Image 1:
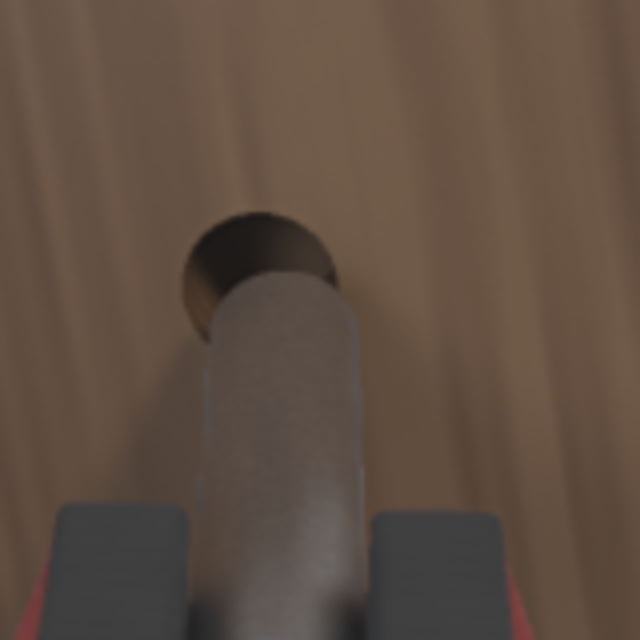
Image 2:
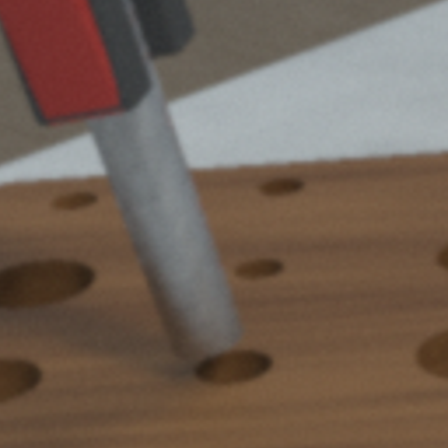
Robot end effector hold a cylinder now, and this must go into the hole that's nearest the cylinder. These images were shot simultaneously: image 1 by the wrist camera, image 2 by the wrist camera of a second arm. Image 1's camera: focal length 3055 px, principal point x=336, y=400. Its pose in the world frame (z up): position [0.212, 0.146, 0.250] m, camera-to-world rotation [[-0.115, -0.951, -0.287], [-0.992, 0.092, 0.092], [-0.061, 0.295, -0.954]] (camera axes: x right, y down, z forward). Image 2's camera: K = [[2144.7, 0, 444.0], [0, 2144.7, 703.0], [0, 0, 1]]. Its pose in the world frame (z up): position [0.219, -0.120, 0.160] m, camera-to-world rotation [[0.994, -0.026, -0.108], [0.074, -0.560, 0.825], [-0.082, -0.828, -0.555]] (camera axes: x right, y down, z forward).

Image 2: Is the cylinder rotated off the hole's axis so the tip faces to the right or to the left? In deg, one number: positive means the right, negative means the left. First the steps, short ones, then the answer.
Tip at x=208, y=341
30 mm back along its center line: x=141, y=153
If it were straight, that would be at x=177, y=144
The difference has a component of 37.4 px to the left
At about 7.13 px/mm, that's 37.4 / 7.13 = 5.2 mm
Its back end leans asin(5.2 / 30) = 10° that way, so its tip points to the right
So: 10
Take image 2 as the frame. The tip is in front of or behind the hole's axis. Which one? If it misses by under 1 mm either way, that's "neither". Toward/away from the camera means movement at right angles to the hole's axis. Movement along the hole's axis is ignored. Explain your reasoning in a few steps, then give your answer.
Image 2: tip at x=208, y=341, hole at x=233, y=366
Image 1: tip at x=284, y=339, hole at x=260, y=288
Let g be the gap along the axis, d the offset away from image 2's camera, and s the offset to the right in image 2
s ≈ -3.1 mm
In image 2 it looks 4.3 mm out along the axis: 0.91 g + 0.41 d = 4.3
In image 1 it looks 2.9 mm across the axis (right is positive): -0.8 d - 0.6 s = 2.9
Solving: g = 5.3 mm, d = -1.3 mm
So: In front
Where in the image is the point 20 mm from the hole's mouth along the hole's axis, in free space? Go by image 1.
x=236, y=362
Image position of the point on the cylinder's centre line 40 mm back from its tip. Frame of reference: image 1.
x=277, y=611
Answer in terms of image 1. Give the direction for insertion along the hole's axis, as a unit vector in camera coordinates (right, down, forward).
[0.06, -0.30, 0.95]
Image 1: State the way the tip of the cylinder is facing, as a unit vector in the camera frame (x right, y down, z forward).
[0.00, -0.45, 0.89]
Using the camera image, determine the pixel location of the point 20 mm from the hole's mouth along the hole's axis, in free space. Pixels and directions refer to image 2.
x=214, y=241
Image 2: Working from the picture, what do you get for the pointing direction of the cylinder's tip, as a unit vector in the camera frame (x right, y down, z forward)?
[0.25, 0.79, 0.56]
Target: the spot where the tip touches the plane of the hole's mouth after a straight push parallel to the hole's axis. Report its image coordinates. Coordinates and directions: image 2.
x=213, y=373
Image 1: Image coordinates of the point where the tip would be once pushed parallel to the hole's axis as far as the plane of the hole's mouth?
x=289, y=320
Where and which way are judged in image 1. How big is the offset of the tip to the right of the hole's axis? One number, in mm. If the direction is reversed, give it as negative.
2.9
